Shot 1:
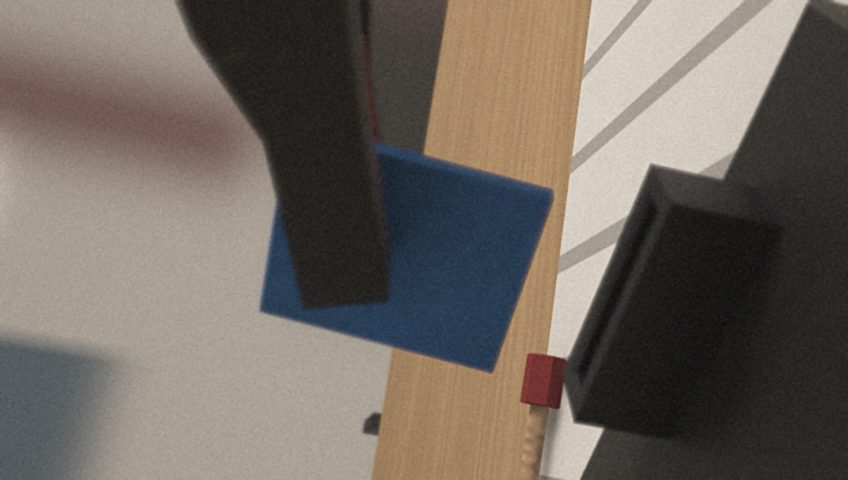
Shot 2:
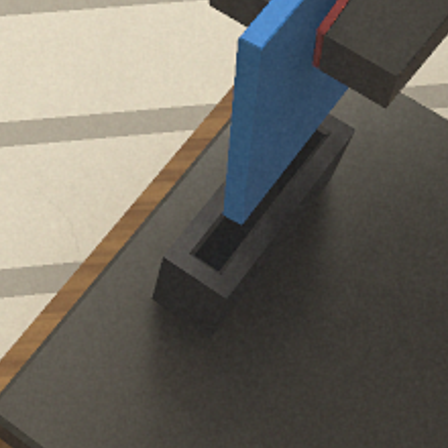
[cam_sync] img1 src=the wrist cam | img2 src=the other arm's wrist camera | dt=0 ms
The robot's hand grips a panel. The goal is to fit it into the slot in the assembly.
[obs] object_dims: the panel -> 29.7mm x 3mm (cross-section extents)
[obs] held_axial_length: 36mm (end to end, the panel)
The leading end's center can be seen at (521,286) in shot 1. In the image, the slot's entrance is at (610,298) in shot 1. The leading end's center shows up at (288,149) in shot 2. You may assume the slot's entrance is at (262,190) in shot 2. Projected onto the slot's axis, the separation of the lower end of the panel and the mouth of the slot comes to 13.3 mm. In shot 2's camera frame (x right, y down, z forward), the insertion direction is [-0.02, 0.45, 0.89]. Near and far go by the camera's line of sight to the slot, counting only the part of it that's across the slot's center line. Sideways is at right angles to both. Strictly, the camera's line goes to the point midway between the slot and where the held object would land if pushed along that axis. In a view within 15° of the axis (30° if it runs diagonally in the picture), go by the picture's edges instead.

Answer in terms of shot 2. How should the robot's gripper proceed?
Tilt the panel's tail end 8° right, pivoting on its leading end. Move the panel 1.2 mm left. Then guide it straight in.
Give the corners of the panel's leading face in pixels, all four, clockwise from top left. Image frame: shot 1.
(554,189), (554,199), (493,374), (494,361)
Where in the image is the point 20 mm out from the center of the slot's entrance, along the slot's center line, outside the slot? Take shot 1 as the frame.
(475,271)
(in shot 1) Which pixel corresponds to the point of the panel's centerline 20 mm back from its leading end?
(383,249)
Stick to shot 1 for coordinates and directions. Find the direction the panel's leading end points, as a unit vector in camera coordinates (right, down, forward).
[0.97, 0.26, 0.00]
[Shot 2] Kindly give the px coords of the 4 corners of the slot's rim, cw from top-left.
(302,117), (326,132), (219,269), (194,253)
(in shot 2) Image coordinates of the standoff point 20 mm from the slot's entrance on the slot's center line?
(292,117)
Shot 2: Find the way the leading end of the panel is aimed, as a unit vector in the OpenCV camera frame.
[0.10, 0.51, 0.86]
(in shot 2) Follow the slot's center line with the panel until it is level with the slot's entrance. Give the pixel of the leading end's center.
(269,196)
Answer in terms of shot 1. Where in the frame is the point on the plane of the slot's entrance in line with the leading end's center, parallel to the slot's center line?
(612,304)
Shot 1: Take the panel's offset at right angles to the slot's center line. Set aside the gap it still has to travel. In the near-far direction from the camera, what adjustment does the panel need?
Move it farther from the camera.
